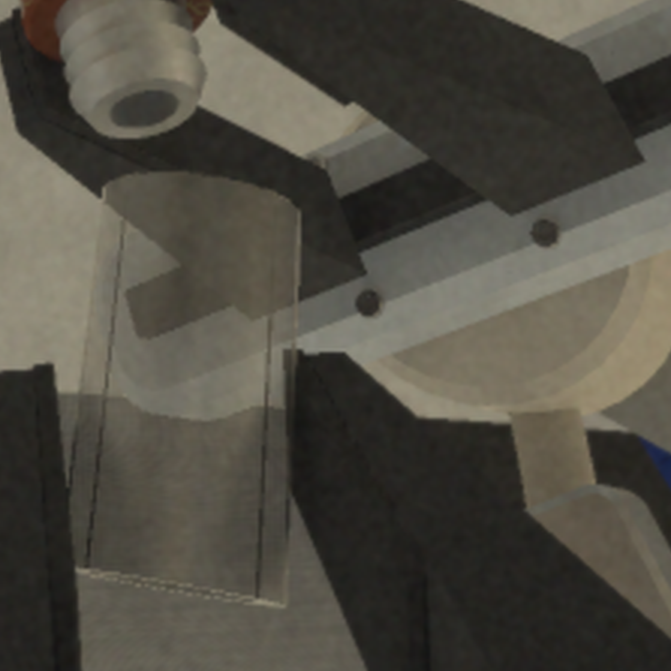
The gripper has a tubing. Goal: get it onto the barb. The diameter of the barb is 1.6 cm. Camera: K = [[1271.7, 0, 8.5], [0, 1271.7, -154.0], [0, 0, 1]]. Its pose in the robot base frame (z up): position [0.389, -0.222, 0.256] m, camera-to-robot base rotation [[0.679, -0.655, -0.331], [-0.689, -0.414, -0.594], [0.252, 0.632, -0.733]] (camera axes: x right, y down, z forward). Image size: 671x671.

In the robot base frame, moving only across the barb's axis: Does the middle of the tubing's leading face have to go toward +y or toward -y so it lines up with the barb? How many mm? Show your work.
Move to the right ≈ -3.4 mm, along [0.84, -0.53, 0.13]
Move away from the viewer ≈ -3.6 mm, along [-0.52, -0.85, -0.08]
y: -3.4 × -0.53 + -3.6 × -0.85 = 4.9 mm
Answer: 4.9 mm +y
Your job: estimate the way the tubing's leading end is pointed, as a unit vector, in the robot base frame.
[0.49, -0.06, -0.87]
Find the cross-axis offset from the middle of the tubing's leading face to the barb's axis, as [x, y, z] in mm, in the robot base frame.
[-1.0, 4.9, -0.2]
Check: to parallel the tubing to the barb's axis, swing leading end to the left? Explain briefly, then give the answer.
Leading end at (200, 203)
30 mm back along its center line: (176, 508)
If it were straight, that would be at (278, 497)
The difference has a component of 102.9 px to the left
At about 10.51 px/mm, that's 102.9 / 10.51 = 9.8 mm
Its rear end leans asin(9.8 / 30) = 19° that way, so its leading end points to the right
Answer: Yes
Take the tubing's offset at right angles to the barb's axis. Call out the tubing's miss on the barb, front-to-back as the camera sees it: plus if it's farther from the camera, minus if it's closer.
+3.6 mm
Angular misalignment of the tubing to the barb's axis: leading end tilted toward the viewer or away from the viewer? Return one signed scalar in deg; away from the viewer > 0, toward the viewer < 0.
-8
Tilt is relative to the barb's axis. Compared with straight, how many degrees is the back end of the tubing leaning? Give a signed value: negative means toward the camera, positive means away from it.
+8°
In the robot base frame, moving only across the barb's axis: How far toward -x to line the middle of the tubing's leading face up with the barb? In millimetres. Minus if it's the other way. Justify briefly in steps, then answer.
Move to the right ≈ -3.4 mm, along [0.84, -0.53, 0.13]
Move away from the viewer ≈ -3.6 mm, along [-0.52, -0.85, -0.08]
x: -3.4 × 0.84 + -3.6 × -0.52 = -1.0 mm
Answer: 1.0
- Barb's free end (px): (144, 109)
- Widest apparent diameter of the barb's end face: 110 px
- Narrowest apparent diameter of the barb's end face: 56 px
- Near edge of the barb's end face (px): (136, 81)
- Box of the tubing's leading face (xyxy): [102, 170, 301, 232]
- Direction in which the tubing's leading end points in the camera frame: [0.15, -0.85, 0.51]
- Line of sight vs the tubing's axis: 74°
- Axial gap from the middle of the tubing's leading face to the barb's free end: 10.7 mm
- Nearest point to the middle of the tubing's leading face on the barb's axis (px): (165, 195)
